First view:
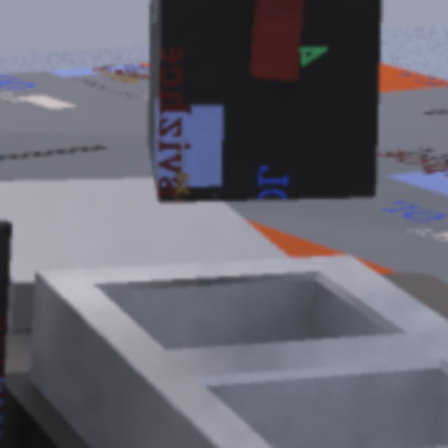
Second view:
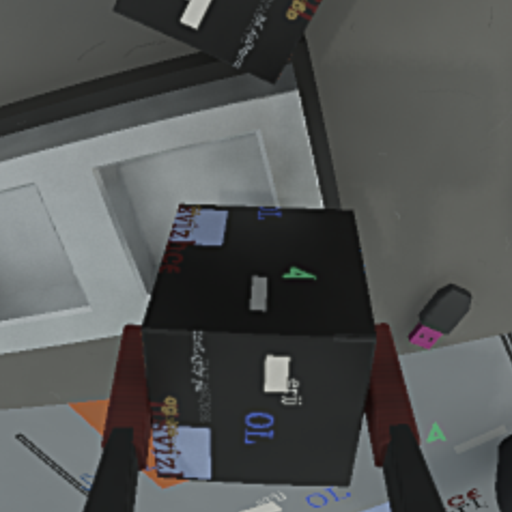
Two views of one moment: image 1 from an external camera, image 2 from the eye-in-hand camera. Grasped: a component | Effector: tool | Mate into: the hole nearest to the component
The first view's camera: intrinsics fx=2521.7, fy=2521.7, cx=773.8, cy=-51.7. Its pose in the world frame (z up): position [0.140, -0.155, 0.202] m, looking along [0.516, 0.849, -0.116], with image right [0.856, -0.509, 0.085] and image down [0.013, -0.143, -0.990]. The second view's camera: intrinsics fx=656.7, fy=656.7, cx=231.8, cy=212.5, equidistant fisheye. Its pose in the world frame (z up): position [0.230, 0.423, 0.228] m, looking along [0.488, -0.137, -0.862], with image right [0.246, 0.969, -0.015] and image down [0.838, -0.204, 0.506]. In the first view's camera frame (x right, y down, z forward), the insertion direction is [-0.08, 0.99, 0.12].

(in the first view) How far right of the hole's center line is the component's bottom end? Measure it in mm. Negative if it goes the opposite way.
0.7
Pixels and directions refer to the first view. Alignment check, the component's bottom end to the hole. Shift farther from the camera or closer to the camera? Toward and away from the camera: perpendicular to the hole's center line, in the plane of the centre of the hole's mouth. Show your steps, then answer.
The first view: leading end at (259,171), hole at (247,308)
The second view: leading end at (264,278), hole at (197,222)
Let g be the gap along the axis, d the offset away from the first view's camera, and s the offset to the right in the first view
s ≈ 0.7 mm
In the first view it looks 31.8 mm out along the axis: 0.96 g + 0.27 d = 31.8
In the second view it looks 21.6 mm across the axis (right is positive): 1.0 d + 0.03 s = 21.6
Solving: g = 27.1 mm, d = 21.6 mm
Answer: Closer
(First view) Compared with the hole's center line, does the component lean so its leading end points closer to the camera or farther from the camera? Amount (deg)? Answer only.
Farther, 4°
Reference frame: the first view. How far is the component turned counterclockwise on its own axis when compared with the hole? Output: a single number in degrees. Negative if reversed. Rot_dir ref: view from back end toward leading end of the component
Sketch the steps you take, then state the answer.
Across its leading end, its midline runs from (155,173) to (359,169)
Matched to the hole, that would run from (160,180) to (353,163)
So it's rolled about 14° clockwise
Answer: -14
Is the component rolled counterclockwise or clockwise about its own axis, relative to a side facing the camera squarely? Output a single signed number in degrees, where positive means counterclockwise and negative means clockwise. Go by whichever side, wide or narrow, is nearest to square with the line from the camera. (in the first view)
5
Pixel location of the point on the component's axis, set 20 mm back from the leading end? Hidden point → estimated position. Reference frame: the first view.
(260,89)
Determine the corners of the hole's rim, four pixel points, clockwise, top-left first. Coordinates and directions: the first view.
(101,285), (315,273), (397,331), (170,347)
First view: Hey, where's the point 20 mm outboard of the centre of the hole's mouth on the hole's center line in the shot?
(252,222)
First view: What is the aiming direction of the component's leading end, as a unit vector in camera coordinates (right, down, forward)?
[-0.06, 0.98, 0.18]
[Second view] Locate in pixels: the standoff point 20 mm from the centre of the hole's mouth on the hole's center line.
(193,256)
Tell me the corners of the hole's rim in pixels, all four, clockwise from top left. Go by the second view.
(97,171), (256,134), (290,270), (147,297)
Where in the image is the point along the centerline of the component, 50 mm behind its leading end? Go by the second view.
(257,395)
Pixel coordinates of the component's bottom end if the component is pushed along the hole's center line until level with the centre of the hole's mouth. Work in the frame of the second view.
(262,230)
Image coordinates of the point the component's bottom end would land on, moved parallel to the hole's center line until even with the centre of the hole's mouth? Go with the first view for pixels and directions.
(252,283)
